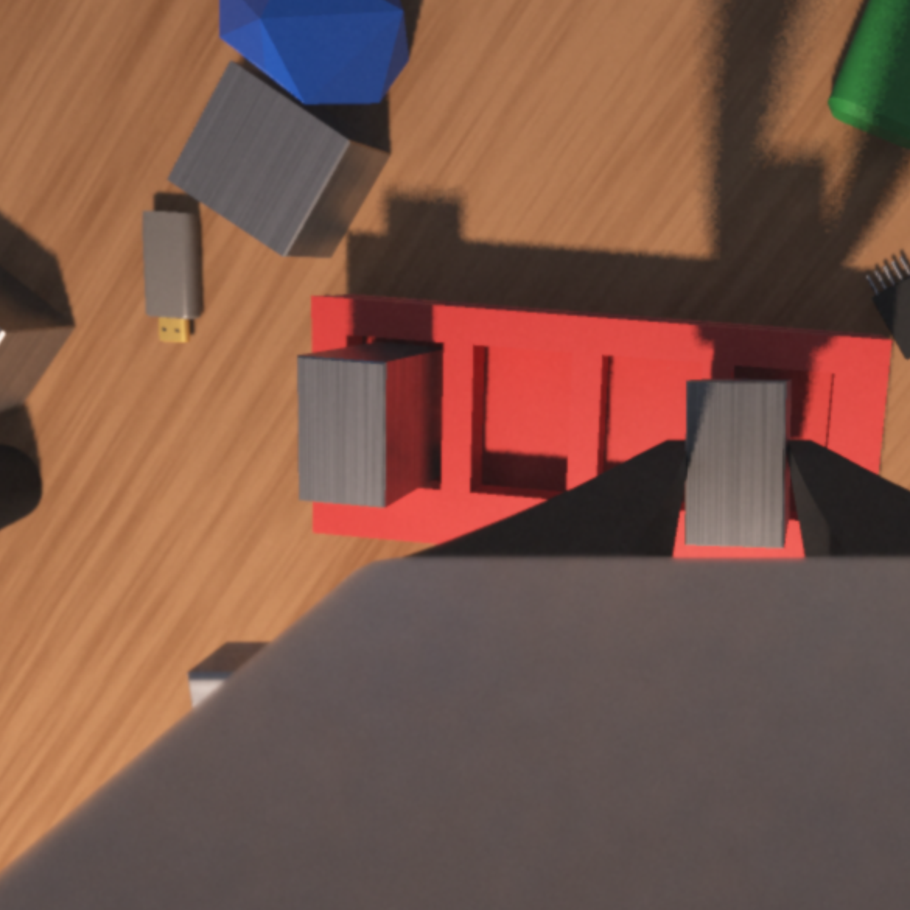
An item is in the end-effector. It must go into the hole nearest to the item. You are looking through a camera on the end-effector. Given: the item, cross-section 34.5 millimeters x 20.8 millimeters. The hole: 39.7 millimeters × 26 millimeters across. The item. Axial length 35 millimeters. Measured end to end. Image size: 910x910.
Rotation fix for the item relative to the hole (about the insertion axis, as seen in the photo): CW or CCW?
CW
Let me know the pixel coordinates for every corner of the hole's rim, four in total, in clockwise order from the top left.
(732, 365), (834, 373), (820, 522), (721, 514)
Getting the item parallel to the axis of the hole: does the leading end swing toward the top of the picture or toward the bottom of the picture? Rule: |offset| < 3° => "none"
up
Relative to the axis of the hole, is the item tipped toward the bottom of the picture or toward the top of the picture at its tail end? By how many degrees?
up, 7°
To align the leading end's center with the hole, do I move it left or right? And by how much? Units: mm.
right, 7.2 mm
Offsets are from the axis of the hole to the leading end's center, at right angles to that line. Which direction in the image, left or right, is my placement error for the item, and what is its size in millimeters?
Left, 7.2 mm
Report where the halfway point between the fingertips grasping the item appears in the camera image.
(738, 447)
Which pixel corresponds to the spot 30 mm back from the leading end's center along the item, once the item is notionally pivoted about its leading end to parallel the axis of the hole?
(744, 479)
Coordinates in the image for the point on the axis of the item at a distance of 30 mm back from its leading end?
(737, 461)
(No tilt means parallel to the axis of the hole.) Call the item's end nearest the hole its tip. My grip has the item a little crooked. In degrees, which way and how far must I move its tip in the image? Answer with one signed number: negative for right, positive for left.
3°
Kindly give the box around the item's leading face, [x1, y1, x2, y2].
[709, 380, 789, 514]
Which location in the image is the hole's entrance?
(777, 445)
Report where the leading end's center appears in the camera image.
(749, 447)
